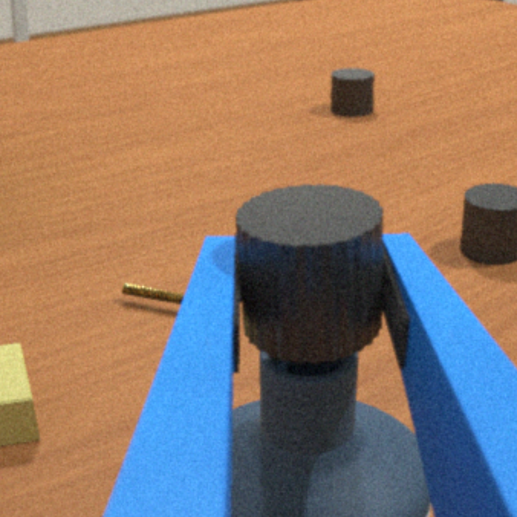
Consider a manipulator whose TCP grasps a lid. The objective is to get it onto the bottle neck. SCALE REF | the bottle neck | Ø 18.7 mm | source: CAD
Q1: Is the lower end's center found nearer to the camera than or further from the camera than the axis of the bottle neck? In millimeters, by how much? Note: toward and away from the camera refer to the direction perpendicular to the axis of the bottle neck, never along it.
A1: 4.1 mm nearer
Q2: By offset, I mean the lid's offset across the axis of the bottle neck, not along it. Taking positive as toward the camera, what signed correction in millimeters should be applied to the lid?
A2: -4.1 mm
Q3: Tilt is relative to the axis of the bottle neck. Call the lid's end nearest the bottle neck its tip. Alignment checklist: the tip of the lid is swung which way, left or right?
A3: right
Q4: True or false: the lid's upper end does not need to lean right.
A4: false
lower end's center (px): (312, 323)
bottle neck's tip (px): (309, 352)
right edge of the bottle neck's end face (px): (358, 352)
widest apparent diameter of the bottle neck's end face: 99 px
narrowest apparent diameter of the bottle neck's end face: 56 px
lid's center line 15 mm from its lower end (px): (310, 250)
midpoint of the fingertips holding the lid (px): (307, 254)
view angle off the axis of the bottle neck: 55 degrees
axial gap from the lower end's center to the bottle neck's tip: 9.3 mm
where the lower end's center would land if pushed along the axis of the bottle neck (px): (311, 365)
